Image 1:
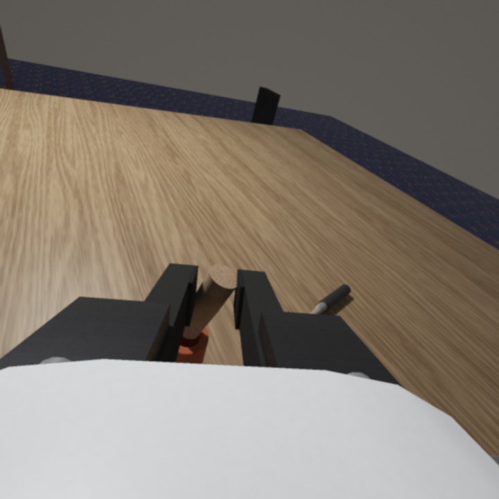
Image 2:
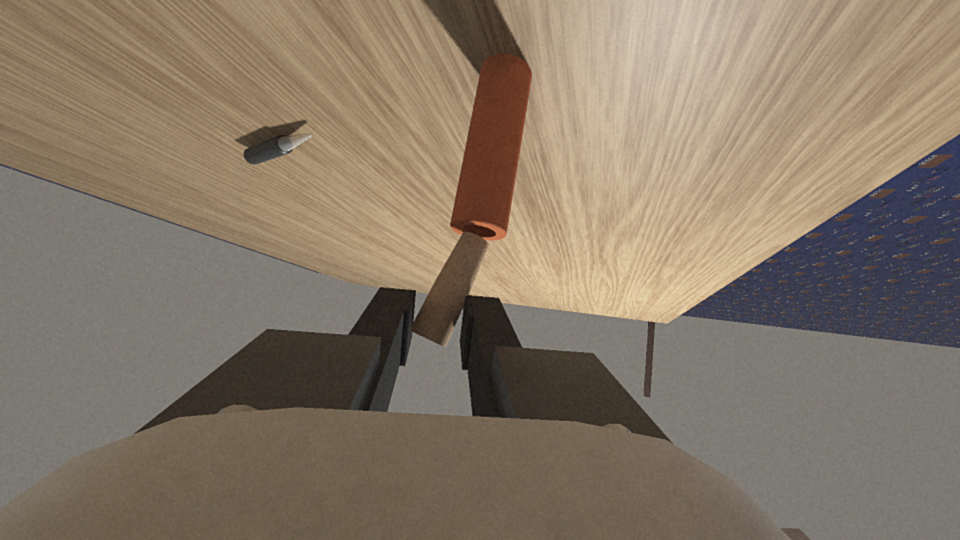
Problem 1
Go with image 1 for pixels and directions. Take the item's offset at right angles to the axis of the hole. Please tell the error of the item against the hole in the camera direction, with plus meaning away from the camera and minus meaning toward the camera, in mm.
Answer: +2 mm
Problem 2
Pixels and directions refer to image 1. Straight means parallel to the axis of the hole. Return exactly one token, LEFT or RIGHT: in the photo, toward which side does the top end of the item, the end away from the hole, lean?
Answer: RIGHT
